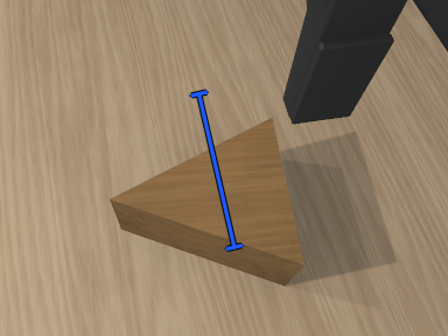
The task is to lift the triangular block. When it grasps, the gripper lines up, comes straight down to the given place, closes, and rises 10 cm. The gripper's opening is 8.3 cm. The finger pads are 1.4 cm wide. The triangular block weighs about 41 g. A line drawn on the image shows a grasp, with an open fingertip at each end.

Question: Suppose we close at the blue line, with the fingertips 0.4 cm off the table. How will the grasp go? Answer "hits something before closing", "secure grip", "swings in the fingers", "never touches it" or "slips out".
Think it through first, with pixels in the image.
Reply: Open fingertips: (199, 93) and (234, 247)
Way in: a finger hits the triangular block at (260, 224).
Answer: hits something before closing
